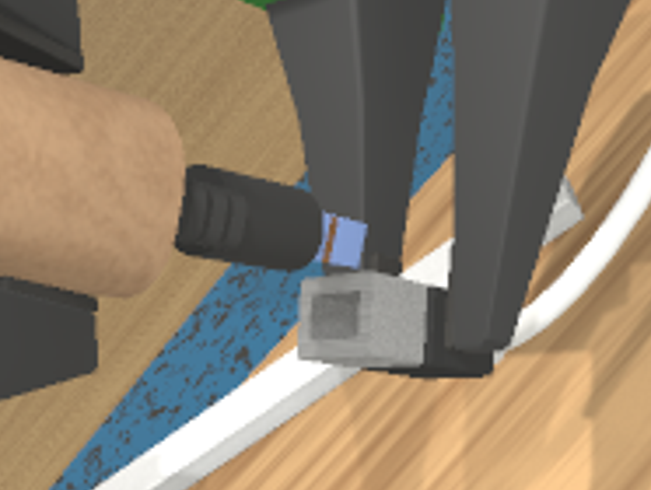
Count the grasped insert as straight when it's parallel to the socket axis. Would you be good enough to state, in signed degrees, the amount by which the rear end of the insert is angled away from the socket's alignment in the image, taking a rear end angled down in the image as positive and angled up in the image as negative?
+2°
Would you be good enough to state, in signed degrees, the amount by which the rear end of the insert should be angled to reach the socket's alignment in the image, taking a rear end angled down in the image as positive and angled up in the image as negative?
-2°
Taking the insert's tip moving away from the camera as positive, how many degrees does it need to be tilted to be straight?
-7°
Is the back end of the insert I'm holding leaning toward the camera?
Yes.
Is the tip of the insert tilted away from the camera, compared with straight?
Yes
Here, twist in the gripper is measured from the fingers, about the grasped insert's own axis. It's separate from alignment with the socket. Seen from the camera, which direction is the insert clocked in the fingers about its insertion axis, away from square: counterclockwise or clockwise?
clockwise
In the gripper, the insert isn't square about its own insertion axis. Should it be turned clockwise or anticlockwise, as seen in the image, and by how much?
anticlockwise, 20°
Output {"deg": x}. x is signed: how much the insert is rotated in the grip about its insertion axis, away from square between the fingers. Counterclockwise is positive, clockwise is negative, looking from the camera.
{"deg": -20}
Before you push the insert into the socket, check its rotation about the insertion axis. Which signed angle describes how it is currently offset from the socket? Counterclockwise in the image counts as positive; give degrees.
-16°
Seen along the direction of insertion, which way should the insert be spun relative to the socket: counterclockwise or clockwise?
It should be spun counterclockwise.
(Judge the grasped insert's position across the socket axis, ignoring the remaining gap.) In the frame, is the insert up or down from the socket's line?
It's up from the line in the frame.
